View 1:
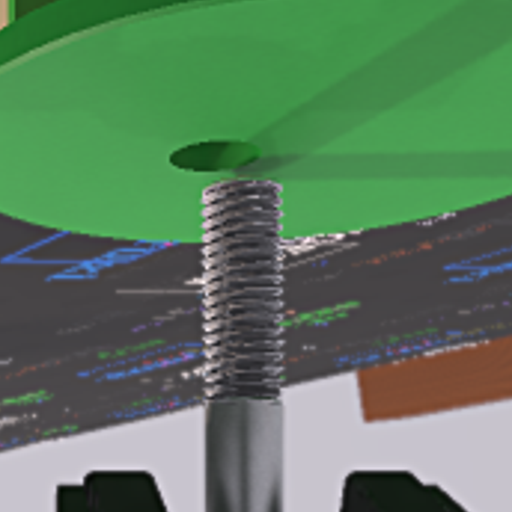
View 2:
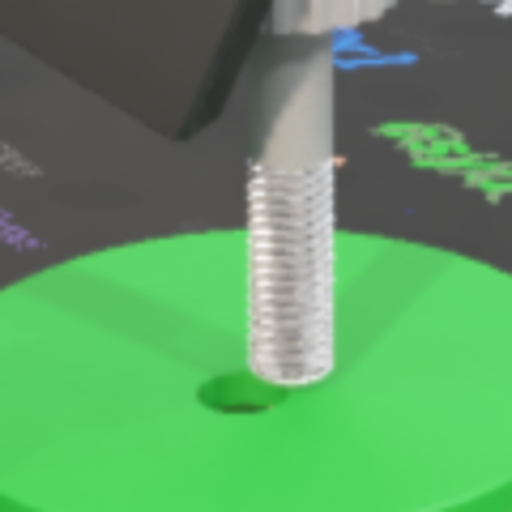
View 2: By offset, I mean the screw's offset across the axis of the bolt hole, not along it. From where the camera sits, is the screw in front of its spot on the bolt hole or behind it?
behind

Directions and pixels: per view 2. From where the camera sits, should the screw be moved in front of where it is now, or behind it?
in front

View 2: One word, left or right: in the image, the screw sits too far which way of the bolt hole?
right

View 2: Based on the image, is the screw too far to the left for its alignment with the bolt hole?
No
